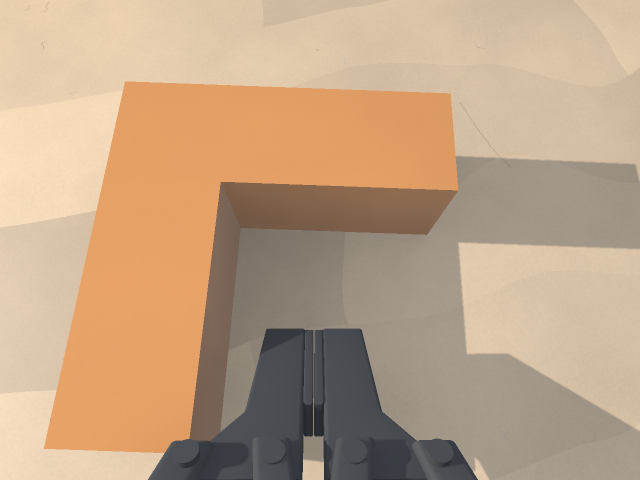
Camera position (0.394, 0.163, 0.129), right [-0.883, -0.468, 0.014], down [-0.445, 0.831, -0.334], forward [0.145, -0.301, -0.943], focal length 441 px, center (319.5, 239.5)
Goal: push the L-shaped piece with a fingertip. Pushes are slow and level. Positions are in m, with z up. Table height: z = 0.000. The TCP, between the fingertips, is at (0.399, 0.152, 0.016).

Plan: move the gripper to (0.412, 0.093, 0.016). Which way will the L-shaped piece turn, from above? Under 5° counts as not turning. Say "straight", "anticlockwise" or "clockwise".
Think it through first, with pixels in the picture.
The push goes from (313, 345) to (371, 143).
In the picture, it goes mostly up.
The center of mass is at (240, 221).
The push's line passes right of the center of mass.
Pushing up, right of the center of mass, turns it counterclockwise.
Answer: anticlockwise

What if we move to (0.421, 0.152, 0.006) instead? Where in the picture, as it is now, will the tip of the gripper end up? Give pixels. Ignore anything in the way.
(244, 311)

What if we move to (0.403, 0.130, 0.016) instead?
(340, 264)
